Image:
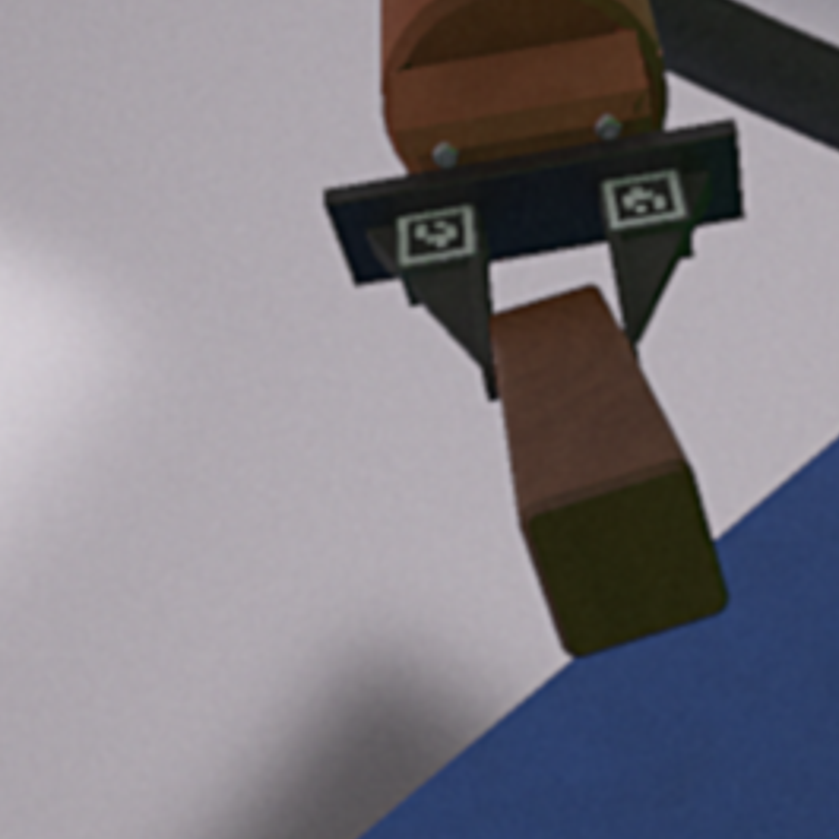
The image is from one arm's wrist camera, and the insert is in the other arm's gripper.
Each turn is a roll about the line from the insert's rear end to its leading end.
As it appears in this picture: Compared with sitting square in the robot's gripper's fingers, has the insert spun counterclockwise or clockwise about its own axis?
counterclockwise
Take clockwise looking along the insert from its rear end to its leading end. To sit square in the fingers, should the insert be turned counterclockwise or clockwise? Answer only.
counterclockwise
